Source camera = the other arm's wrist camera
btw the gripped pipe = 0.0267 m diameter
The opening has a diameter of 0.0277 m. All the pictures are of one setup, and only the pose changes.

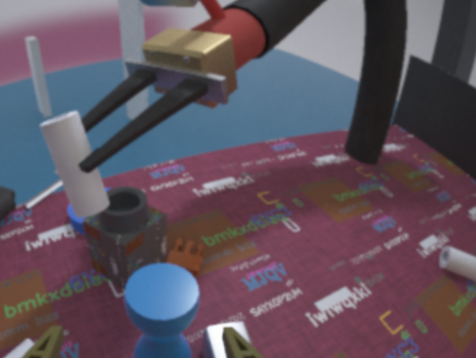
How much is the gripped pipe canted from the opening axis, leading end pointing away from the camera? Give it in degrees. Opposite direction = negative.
-15
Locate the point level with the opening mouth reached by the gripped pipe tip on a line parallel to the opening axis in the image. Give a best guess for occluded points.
(93, 217)

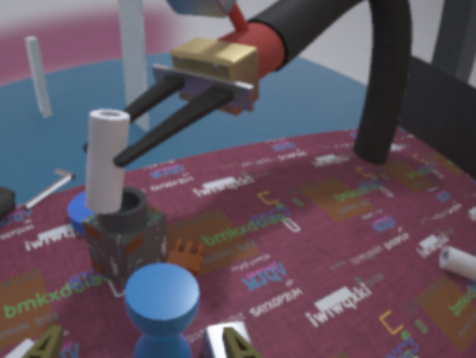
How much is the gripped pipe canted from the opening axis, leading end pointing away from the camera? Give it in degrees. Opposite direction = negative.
-7
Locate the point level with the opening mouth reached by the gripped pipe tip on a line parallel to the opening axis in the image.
(103, 209)

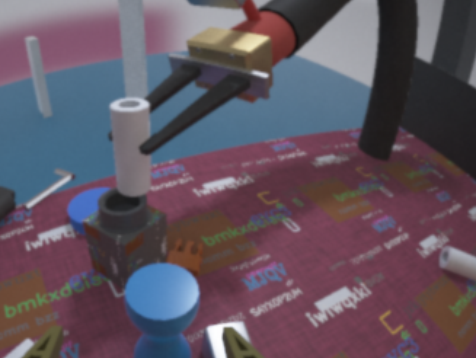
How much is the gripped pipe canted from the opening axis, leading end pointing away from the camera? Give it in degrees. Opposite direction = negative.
1
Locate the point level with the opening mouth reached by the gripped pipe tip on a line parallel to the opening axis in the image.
(134, 192)

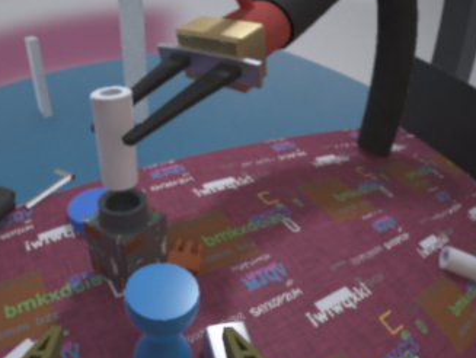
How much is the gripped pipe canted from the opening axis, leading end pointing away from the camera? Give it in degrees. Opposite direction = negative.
0
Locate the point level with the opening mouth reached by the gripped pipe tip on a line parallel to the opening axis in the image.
(122, 199)

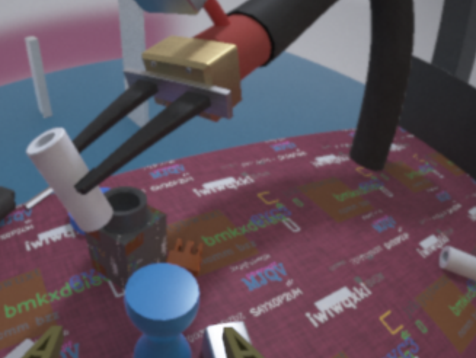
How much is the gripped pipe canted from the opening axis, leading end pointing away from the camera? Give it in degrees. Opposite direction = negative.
1
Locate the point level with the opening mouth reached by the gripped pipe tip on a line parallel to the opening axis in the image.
(96, 224)

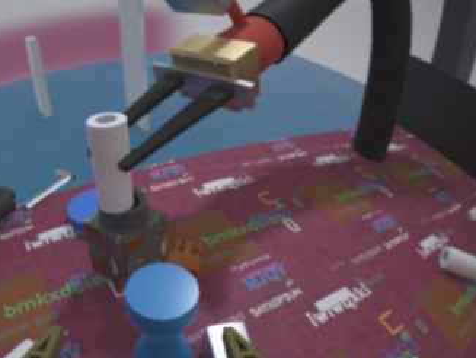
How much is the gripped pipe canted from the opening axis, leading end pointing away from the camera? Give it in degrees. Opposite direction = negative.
0
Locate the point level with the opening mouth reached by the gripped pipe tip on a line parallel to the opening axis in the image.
(116, 203)
